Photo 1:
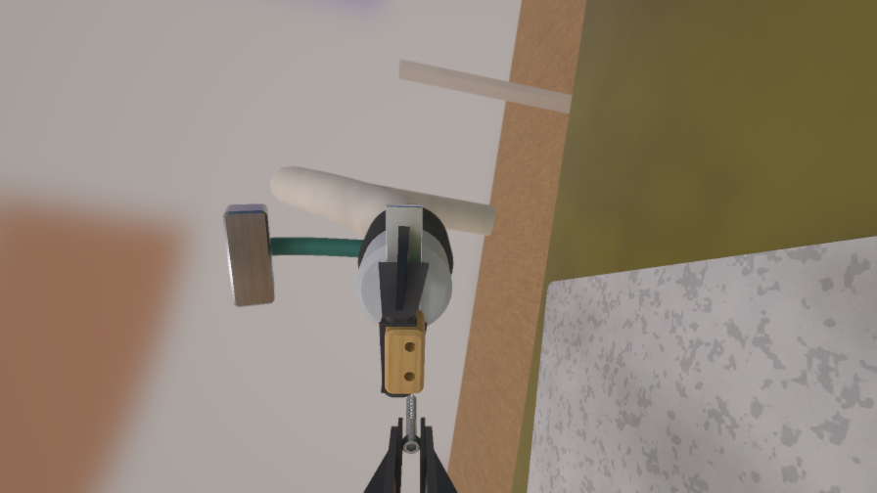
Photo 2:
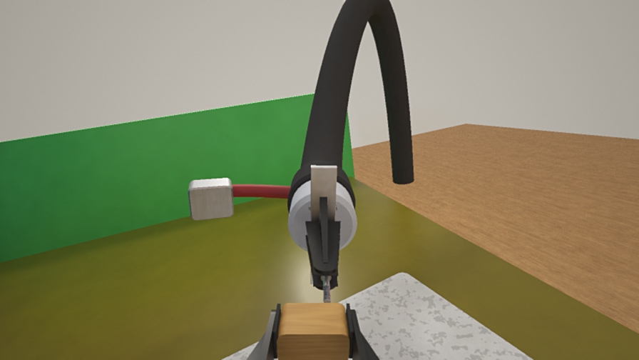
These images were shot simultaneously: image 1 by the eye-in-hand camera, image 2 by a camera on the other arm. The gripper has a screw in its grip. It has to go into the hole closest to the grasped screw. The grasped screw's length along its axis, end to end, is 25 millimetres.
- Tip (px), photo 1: (411, 398)
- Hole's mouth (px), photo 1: (409, 376)
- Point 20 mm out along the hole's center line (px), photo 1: (408, 409)
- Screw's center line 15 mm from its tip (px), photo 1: (411, 426)
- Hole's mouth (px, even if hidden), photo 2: (324, 317)
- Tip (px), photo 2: (327, 302)
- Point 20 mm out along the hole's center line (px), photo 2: (323, 291)
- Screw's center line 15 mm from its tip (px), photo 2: (326, 285)
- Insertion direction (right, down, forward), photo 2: [0.01, 0.31, -0.95]
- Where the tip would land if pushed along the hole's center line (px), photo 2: (328, 319)
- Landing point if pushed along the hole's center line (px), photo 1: (411, 380)

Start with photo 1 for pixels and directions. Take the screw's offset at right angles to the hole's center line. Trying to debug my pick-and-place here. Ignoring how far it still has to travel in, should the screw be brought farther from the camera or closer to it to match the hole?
Closer

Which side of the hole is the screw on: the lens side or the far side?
the far side

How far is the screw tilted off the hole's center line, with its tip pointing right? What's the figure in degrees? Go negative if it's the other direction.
-0.9

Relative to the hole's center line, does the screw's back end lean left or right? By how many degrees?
0.9° right
